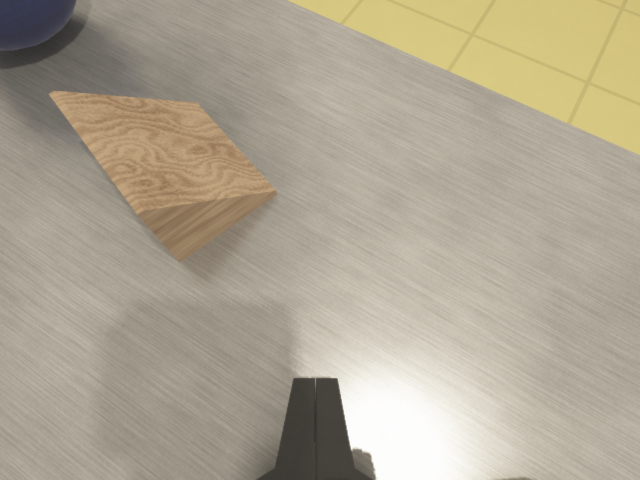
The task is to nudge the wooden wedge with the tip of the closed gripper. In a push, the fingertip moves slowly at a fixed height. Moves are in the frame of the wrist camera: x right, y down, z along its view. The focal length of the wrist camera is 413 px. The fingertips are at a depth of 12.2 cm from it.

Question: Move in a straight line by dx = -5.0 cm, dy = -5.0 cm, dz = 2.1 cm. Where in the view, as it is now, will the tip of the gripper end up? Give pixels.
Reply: (171, 227)

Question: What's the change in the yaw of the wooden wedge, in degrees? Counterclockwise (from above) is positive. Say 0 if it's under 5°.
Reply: -14

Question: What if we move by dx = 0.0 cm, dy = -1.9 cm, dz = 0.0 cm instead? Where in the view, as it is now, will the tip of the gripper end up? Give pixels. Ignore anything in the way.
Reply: (315, 328)
